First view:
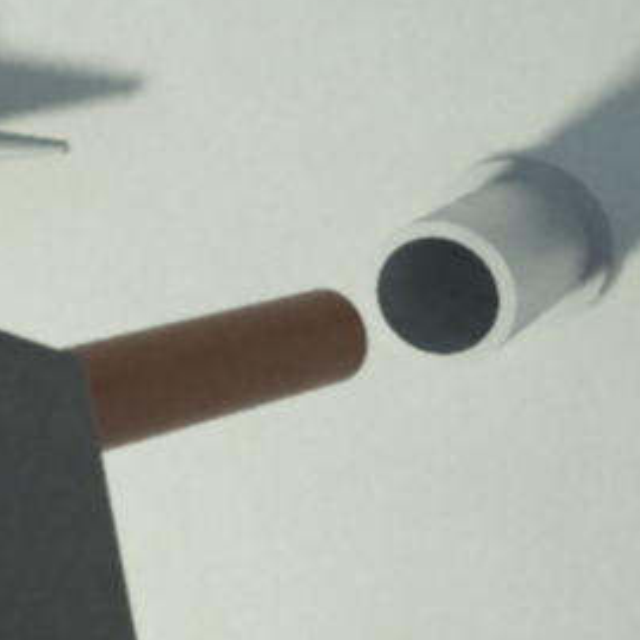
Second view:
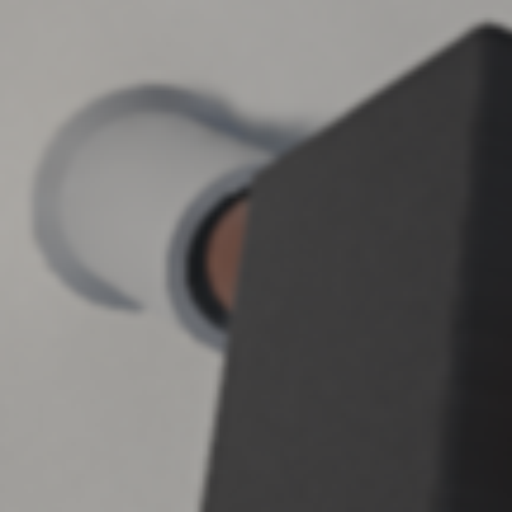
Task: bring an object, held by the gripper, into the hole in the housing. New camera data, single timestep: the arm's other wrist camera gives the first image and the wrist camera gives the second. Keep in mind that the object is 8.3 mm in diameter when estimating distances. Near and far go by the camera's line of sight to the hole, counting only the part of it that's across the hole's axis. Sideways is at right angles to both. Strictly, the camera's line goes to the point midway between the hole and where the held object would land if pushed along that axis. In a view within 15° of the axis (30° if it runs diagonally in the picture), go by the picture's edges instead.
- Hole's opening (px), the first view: (436, 296)
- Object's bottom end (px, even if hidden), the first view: (335, 333)
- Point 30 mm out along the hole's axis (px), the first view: (283, 393)
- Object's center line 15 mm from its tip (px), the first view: (214, 365)
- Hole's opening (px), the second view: (261, 259)
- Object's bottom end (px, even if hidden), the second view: (269, 259)
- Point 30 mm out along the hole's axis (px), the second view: (480, 378)
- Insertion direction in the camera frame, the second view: [-0.56, -0.12, 0.82]
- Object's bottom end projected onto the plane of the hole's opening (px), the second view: (205, 224)
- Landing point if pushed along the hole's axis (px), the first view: (383, 304)
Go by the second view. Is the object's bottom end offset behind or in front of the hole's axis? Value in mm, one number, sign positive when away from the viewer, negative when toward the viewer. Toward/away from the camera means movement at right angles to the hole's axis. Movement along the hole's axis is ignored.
-4.9
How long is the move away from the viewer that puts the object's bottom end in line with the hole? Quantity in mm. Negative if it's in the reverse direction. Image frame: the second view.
+4.9
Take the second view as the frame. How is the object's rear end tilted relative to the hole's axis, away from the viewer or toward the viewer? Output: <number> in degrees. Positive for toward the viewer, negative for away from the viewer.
+12
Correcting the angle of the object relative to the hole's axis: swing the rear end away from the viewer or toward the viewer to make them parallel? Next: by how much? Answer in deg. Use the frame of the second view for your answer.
12° away
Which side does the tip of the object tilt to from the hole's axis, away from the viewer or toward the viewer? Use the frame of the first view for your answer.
Toward
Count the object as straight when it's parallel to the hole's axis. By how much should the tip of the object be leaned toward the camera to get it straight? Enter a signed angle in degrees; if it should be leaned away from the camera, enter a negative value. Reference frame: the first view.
-10°
